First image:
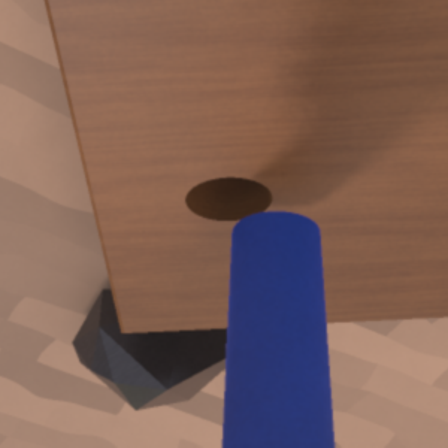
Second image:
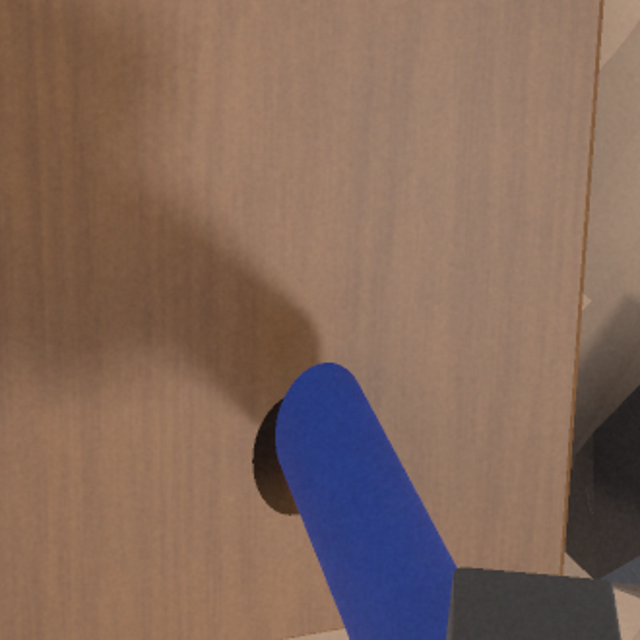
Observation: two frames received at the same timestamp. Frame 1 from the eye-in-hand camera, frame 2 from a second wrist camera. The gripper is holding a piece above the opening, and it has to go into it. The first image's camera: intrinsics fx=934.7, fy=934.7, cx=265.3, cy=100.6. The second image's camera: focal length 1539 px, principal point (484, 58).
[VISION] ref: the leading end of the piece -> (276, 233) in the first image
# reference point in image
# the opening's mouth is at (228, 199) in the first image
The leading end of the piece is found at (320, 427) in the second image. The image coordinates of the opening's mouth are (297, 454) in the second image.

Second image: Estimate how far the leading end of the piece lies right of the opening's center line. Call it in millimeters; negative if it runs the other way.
3.3
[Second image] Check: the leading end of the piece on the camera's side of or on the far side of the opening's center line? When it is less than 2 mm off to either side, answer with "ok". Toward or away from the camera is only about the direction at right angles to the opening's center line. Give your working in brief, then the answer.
The second image: leading end at (320, 427), opening at (297, 454)
The first image: leading end at (276, 233), opening at (228, 199)
Let g be the gap along the axis, d the offset away from the second image's camera, and s the offset to the right in the second image
s ≈ 3.3 mm
In the second image it looks -1.4 mm out along the axis: 0.55 g + 0.84 d - 0.01 s = -1.4
In the first image it looks 7.8 mm across the axis (right is positive): -0.87 d + 0.49 s = 7.8
Solving: g = 8.4 mm, d = -7.1 mm
=> Camera's side
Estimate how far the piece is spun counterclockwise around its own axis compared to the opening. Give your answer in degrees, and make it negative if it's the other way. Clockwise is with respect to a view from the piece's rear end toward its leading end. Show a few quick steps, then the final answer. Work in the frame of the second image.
Across its leading end, its midline runs from (275, 430) to (365, 423)
Matched to the opening, that would run from (275, 432) to (365, 421)
So it's rolled about 3° clockwise
=> -3
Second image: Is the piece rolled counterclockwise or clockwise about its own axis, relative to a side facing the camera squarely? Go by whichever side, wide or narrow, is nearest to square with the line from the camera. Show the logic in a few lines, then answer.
Across its leading end, its midline runs from (275, 430) to (365, 423)
Square to the camera, that would run from (279, 448) to (362, 406)
So it's rolled about 26° clockwise
=> Clockwise
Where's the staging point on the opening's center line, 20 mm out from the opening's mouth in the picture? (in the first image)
(224, 288)
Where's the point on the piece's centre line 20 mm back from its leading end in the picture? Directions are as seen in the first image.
(277, 329)
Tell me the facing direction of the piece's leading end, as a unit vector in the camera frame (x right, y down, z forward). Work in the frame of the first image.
[0.00, -0.56, 0.83]
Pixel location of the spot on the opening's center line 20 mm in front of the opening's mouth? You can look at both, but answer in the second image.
(345, 563)
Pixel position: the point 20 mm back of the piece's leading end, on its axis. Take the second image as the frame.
(373, 540)
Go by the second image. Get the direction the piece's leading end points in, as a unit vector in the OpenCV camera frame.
[-0.33, -0.28, 0.90]
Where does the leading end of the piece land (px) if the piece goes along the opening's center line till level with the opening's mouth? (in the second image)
(302, 387)
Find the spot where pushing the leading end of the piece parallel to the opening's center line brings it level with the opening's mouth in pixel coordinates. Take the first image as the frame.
(275, 198)
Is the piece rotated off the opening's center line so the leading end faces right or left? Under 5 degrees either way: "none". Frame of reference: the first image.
none
